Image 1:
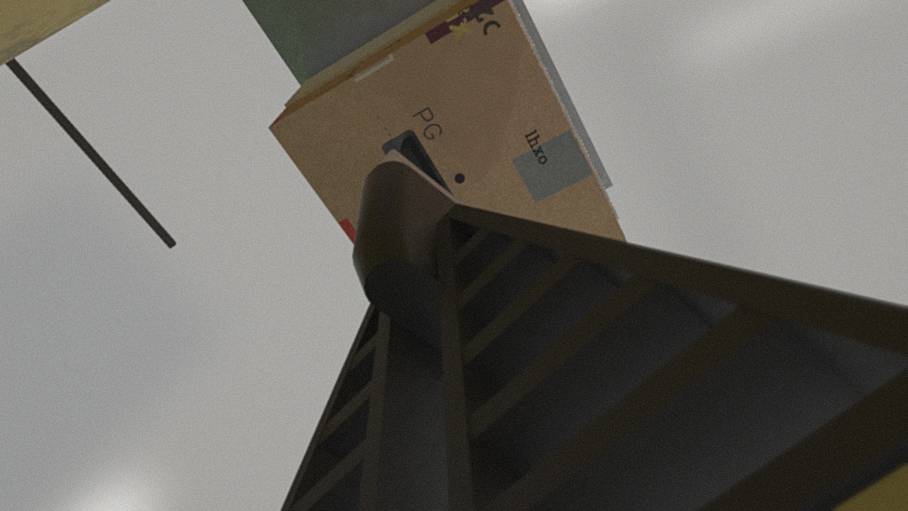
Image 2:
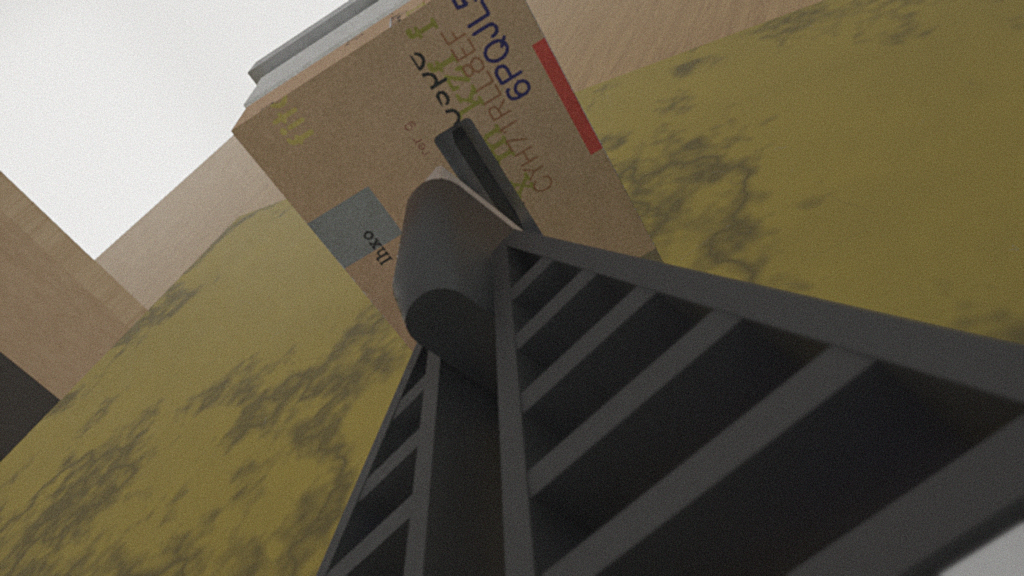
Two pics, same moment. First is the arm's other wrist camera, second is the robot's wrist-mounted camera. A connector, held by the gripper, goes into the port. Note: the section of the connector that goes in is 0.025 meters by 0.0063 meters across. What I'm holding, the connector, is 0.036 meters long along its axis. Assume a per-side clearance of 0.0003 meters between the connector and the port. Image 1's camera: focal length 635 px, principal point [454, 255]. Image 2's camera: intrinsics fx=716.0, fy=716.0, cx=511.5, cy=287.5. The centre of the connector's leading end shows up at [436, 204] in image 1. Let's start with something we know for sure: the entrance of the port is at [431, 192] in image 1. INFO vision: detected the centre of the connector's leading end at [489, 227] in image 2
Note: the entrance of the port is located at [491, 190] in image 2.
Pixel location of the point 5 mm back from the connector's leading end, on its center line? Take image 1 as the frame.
[437, 216]

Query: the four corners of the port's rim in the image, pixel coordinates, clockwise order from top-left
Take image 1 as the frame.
[379, 145], [411, 127], [479, 236], [448, 251]

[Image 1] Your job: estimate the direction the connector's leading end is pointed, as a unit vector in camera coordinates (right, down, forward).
[-0.06, -0.49, 0.87]

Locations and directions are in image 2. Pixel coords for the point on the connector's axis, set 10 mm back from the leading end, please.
[491, 256]

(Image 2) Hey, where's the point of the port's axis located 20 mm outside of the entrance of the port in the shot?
[507, 242]

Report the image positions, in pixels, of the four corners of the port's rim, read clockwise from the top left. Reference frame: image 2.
[431, 138], [469, 115], [545, 238], [511, 258]

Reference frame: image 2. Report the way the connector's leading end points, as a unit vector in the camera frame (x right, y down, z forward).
[-0.06, -0.49, 0.87]

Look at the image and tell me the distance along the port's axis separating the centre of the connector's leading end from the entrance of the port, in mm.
9.9 mm

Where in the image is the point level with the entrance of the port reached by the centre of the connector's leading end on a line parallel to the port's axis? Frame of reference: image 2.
[482, 203]

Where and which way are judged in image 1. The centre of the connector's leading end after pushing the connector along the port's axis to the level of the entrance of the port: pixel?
[438, 182]

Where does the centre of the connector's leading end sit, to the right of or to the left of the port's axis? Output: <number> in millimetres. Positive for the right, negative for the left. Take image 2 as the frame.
-2.0

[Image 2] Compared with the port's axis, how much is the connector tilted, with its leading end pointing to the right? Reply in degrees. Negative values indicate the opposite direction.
4.4

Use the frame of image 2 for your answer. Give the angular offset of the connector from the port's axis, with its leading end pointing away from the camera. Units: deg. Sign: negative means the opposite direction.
1.3

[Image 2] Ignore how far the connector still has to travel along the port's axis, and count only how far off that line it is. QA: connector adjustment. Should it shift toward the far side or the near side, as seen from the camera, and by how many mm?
Near side, 1.7 mm

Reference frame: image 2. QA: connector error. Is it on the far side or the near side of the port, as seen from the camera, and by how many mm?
Far side, 1.7 mm

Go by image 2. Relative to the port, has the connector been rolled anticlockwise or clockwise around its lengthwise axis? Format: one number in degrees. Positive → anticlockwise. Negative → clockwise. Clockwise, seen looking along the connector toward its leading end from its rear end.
18.4

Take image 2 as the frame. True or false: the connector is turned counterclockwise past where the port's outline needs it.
True
